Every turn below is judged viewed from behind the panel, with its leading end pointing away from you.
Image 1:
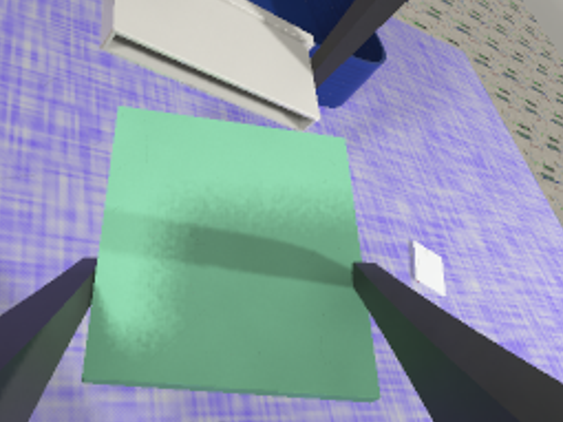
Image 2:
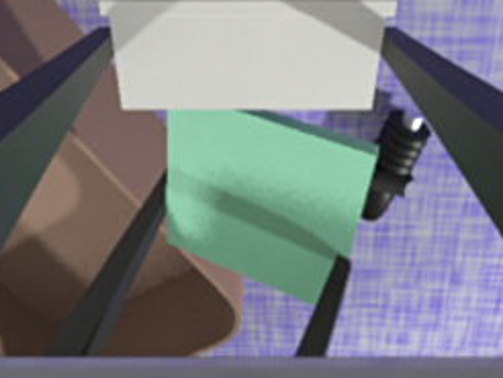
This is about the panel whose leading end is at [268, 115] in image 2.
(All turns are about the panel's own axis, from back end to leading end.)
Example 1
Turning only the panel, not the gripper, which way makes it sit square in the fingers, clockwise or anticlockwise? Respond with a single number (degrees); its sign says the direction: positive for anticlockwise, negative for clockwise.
11
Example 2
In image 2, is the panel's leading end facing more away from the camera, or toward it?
Toward
